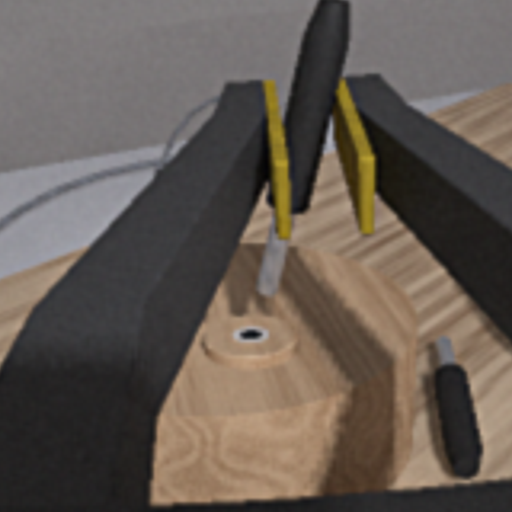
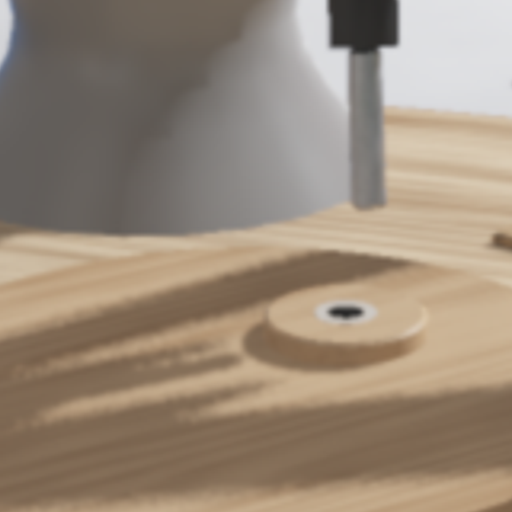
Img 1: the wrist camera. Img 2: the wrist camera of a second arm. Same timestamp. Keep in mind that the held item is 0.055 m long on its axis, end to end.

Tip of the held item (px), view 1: (265,292)
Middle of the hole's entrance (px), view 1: (251,334)
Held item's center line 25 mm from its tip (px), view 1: (295,168)
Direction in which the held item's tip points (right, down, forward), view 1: [-0.21, 0.92, 0.33]
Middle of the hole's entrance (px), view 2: (345,312)
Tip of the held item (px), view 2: (369,209)
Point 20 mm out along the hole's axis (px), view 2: (345,141)
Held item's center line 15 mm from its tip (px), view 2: (365,74)
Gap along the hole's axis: 11 mm
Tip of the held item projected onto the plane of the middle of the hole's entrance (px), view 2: (369,298)
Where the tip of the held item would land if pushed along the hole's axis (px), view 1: (267,344)
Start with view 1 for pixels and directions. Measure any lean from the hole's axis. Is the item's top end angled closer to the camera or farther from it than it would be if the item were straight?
It's angled closer to the camera.
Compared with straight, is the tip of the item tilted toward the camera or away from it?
The tip is tilted 4° away from the camera.
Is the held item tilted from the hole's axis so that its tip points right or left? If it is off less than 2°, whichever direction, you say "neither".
Left
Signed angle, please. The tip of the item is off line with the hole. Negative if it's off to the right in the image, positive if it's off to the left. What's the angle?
13°
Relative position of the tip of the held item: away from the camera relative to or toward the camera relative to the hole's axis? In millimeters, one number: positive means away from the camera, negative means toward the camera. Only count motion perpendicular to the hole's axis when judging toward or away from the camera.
-4
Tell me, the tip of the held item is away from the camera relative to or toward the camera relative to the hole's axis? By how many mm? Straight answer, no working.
Toward, 4 mm
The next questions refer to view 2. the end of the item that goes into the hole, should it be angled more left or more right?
left
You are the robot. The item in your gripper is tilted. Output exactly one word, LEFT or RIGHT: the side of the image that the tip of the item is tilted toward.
RIGHT
